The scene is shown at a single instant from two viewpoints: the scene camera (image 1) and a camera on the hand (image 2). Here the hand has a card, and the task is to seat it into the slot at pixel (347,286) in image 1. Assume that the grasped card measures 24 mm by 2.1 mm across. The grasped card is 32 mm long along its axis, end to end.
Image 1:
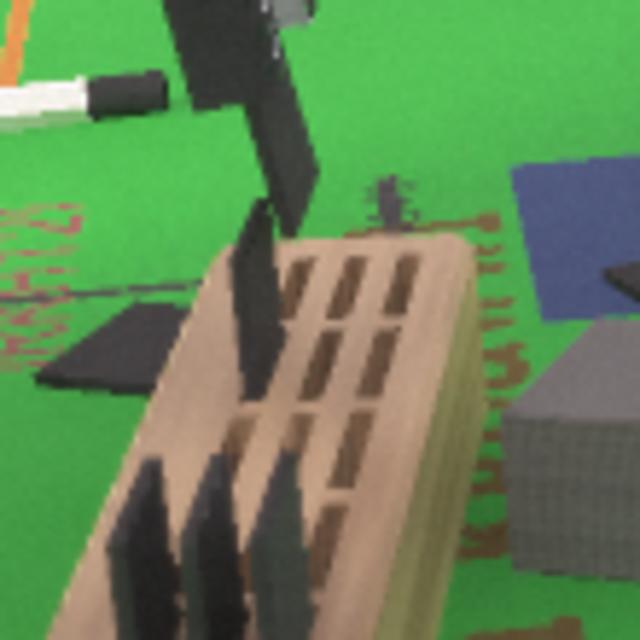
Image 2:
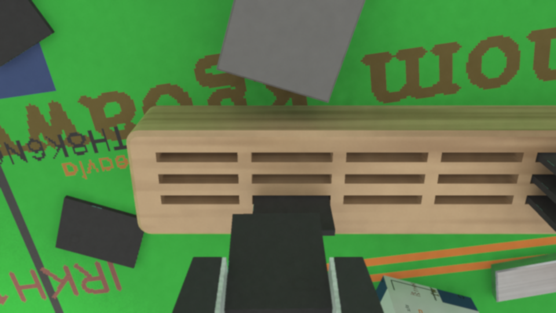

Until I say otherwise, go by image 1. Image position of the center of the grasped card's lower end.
(302, 206)
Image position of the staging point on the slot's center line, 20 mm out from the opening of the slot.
(334, 147)
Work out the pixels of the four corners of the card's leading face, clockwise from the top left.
(305, 177), (321, 173), (298, 238), (282, 241)
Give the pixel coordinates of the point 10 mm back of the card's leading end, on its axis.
(280, 135)
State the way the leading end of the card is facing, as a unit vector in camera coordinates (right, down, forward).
[0.23, 0.90, 0.38]
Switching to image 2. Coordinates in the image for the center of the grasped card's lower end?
(276, 215)
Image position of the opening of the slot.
(198, 178)
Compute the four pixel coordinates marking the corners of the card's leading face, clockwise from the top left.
(232, 213), (319, 212), (318, 217), (232, 219)
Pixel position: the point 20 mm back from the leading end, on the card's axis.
(277, 270)
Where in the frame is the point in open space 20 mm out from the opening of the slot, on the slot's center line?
(187, 211)
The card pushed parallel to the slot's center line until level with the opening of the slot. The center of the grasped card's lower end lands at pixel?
(276, 182)
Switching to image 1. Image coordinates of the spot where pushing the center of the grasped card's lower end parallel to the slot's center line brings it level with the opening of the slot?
(316, 351)
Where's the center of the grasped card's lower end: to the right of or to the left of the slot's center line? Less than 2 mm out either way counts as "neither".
left
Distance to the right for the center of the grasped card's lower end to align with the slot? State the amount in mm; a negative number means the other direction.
+5.0
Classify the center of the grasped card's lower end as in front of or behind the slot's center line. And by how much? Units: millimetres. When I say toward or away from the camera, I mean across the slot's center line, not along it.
24.0 mm in front
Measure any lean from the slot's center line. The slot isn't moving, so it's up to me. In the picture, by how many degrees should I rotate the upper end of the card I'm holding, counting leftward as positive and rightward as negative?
-10°
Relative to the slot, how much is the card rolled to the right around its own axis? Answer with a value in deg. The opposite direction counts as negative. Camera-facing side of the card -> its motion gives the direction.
0
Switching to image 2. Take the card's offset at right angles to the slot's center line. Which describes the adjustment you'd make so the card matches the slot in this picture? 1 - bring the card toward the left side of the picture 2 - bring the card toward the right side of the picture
1
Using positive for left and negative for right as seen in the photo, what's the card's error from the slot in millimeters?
-24.3 mm
